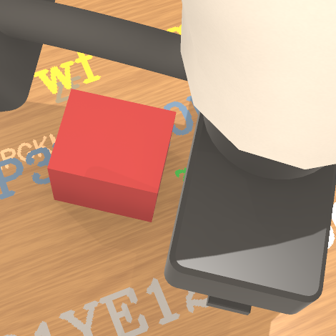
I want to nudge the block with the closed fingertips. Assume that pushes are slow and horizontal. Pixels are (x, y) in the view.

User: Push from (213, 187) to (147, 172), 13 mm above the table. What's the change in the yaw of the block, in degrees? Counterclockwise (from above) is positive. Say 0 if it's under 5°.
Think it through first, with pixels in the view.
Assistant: In the view, it goes mostly left.
The center of mass is at (112, 157). Projected to the push's height, it's at (112, 164).
The push's line passes through the center of mass.
Pushing left, through the center of mass, slides it with almost no turn.
Answer: 0
